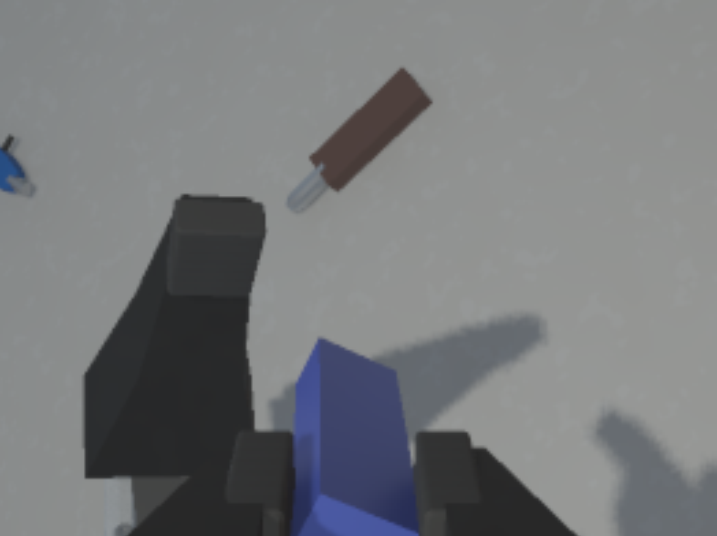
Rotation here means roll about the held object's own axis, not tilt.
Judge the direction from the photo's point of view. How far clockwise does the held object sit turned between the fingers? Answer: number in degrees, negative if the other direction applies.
26
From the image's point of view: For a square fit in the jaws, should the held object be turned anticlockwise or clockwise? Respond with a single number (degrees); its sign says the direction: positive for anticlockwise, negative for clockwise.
26
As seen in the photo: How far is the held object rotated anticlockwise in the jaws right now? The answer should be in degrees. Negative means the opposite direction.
-26
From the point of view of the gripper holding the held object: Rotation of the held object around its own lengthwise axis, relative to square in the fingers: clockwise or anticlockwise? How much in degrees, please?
clockwise, 26°
